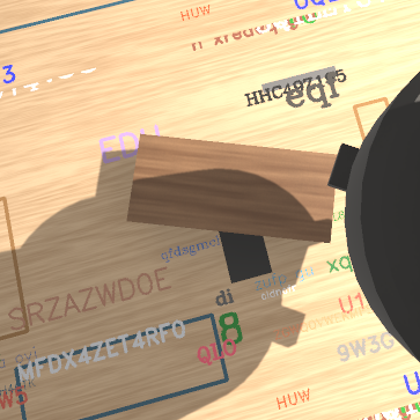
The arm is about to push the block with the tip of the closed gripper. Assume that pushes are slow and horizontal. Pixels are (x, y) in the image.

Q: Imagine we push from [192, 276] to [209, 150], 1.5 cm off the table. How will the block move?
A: It slides, and turns clockwise by about 50° (seen from above).
